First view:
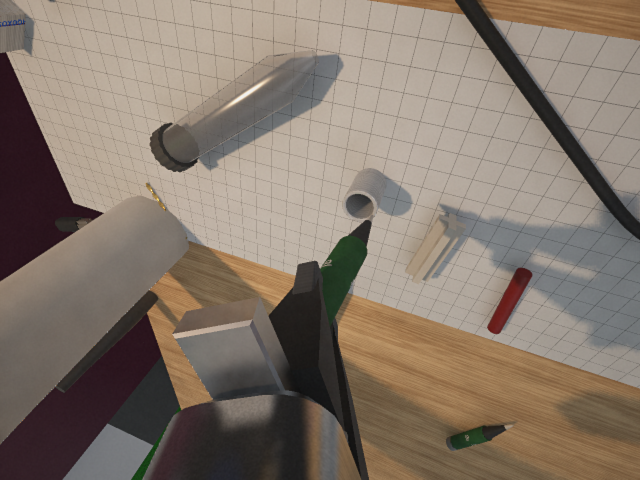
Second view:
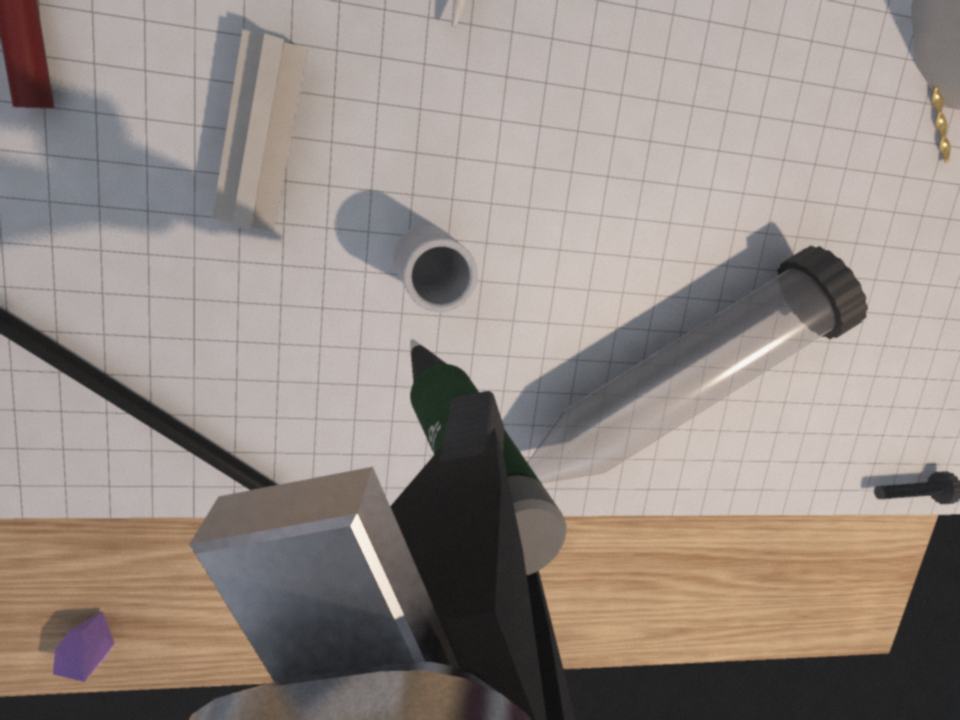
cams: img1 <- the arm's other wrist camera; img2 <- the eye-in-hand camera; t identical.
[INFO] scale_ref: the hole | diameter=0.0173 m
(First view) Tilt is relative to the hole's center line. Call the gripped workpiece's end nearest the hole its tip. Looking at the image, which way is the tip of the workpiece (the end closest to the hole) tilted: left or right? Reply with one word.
right

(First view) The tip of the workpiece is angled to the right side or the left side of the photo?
It is angled to the right side.

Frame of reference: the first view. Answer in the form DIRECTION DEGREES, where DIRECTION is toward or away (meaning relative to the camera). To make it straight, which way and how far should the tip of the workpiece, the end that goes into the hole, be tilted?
toward 3

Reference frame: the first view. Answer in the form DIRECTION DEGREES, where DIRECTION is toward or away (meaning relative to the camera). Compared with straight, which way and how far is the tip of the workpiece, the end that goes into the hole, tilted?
away 3

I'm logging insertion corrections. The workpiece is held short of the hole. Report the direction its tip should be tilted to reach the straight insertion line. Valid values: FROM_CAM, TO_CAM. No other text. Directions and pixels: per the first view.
TO_CAM

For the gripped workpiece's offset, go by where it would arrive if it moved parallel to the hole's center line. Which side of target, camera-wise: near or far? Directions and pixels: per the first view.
Near.

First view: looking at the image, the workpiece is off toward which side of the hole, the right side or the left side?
the right side
